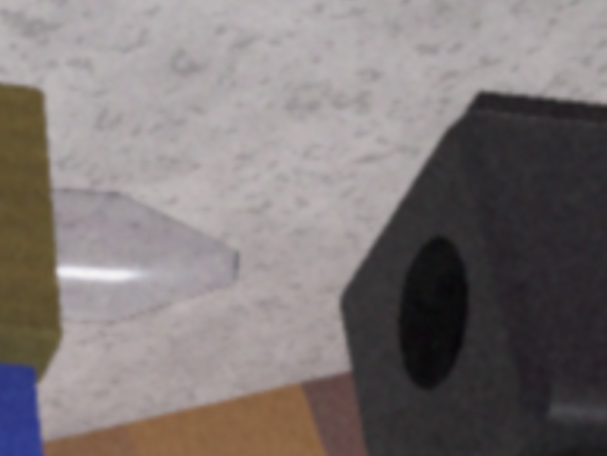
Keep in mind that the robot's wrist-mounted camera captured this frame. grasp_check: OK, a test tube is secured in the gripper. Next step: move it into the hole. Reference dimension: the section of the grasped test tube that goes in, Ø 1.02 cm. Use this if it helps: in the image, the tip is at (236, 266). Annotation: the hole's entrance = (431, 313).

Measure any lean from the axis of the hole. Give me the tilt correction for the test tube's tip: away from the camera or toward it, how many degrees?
Away from the camera, 11.2°

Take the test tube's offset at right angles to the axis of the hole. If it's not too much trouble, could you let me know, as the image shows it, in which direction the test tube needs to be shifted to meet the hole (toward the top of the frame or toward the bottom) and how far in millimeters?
Toward the bottom of the frame, 2 mm

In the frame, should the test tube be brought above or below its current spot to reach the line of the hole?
Below

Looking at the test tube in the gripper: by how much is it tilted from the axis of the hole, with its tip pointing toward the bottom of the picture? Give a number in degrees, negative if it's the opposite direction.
-1.3
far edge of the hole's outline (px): (399, 309)
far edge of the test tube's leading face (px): (234, 266)
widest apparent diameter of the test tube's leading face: 34 px
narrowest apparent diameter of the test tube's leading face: 4 px
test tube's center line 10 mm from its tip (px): (103, 257)
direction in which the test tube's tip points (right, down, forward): [0.99, 0.07, -0.09]
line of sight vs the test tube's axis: 83.1 deg
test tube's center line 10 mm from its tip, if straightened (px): (107, 254)
